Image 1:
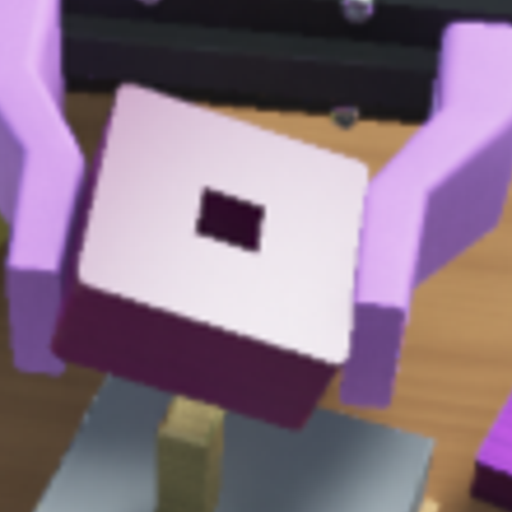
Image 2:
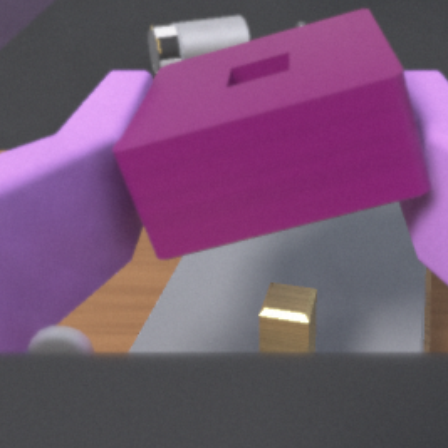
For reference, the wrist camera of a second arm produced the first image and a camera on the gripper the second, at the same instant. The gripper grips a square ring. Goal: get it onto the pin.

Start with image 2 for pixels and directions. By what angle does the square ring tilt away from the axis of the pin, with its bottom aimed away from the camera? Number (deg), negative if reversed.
-4
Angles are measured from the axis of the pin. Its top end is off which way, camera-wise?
Away from the camera.
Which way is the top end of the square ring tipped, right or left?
It's tipped left.
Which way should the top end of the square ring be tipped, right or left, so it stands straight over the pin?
It should be tipped right.
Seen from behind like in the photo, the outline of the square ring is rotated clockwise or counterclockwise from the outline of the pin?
counterclockwise
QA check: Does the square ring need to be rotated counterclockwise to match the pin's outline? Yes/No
No
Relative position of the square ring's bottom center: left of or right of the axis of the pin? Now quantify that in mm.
0.1 mm right
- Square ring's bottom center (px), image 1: (194, 295)
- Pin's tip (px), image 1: (190, 417)
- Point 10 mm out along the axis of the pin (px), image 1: (192, 375)
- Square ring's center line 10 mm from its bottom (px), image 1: (214, 253)
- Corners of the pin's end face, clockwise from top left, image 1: (177, 397), (218, 408), (204, 438), (163, 427)
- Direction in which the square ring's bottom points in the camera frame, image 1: [-0.29, 0.46, 0.84]
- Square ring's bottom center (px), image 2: (290, 166)
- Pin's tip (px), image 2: (288, 298)
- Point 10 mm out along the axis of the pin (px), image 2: (288, 252)
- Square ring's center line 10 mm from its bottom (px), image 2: (272, 111)
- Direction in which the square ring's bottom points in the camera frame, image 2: [0.28, 0.91, 0.31]
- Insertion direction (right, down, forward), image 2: [0.00, 0.92, 0.39]
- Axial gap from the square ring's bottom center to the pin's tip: 27.0 mm
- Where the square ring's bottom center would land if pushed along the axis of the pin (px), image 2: (289, 298)
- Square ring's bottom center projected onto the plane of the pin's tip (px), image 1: (190, 417)
